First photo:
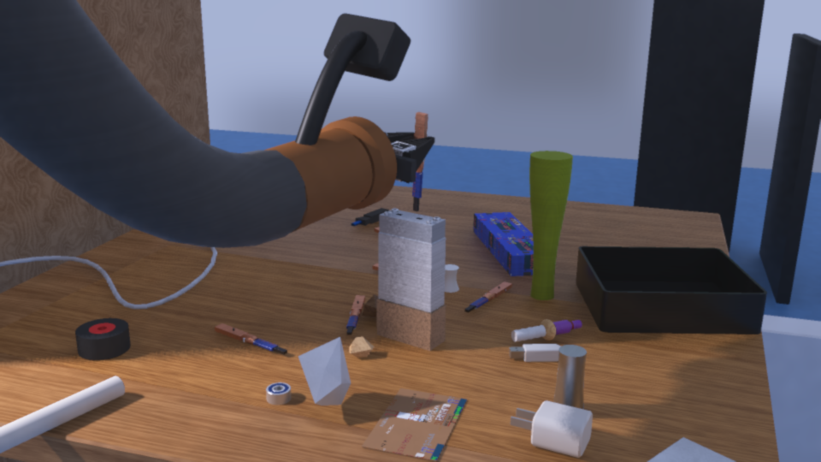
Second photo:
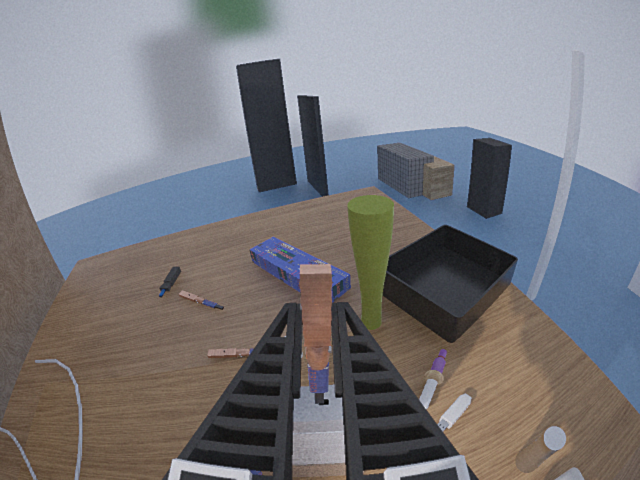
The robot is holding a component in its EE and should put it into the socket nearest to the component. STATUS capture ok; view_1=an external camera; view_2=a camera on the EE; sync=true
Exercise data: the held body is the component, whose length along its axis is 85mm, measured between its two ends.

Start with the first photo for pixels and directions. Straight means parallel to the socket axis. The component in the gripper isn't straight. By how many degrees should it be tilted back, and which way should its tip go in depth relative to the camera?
5°, tip toward the camera
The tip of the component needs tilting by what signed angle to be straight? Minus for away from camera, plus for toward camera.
+5°
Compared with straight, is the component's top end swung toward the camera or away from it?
The top end is swung toward the camera.
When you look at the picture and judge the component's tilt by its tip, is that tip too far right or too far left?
The tip is too far left.
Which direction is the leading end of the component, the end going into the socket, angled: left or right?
left
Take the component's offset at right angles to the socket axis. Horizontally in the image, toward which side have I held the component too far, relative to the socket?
The left.
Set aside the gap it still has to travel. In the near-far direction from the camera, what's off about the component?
It's too near the camera.
